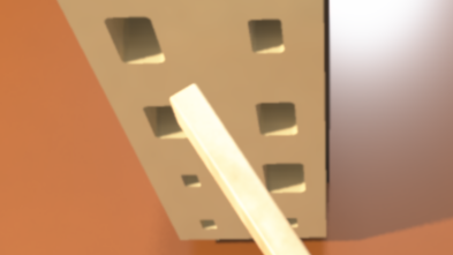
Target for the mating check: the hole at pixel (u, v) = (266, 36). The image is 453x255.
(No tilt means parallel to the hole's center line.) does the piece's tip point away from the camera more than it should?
yes
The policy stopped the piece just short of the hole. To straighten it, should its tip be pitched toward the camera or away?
Its tip should be pitched toward the camera.
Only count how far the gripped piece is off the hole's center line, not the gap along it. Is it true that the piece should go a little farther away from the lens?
No
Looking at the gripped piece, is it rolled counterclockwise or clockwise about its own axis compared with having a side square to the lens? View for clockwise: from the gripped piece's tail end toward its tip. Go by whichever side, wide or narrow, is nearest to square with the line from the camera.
Clockwise
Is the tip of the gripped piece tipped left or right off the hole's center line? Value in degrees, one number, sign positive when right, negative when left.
-32
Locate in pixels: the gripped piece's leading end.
[187, 104]
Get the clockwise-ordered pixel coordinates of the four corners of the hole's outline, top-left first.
[247, 19], [281, 18], [284, 52], [252, 53]
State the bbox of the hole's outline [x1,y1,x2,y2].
[247, 18, 284, 53]
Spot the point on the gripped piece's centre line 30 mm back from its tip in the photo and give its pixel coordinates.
[278, 243]
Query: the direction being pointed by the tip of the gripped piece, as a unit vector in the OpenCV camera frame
[-0.52, -0.81, 0.27]
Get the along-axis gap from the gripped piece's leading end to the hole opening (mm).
12.6 mm
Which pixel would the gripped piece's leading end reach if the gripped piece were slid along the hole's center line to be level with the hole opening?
[189, 40]
